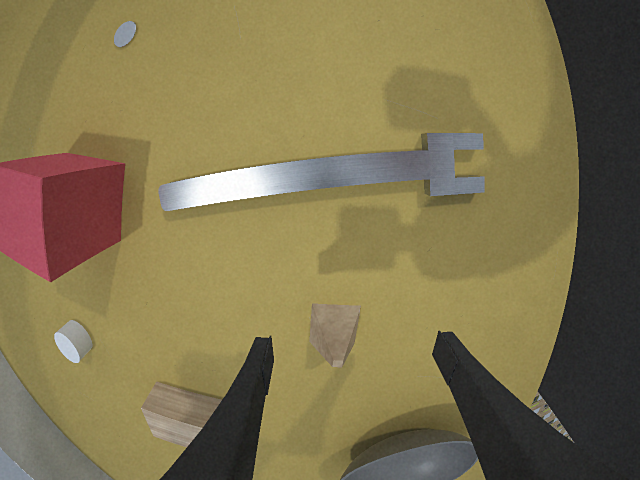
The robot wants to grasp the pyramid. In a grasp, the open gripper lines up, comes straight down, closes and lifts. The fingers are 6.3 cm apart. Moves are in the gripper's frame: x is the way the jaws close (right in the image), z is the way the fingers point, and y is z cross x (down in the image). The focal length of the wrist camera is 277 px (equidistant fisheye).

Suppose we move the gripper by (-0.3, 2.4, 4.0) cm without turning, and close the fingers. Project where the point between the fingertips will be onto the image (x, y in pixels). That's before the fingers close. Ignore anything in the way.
(340, 335)

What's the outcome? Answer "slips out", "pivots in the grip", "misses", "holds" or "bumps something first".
holds

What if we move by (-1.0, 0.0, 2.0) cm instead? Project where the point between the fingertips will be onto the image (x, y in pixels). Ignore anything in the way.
(329, 319)

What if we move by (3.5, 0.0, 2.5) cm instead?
(424, 309)

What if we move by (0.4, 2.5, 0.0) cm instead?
(362, 390)

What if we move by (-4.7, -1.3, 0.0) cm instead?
(228, 317)

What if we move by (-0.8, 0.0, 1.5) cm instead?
(334, 326)

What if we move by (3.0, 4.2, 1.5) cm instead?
(403, 386)
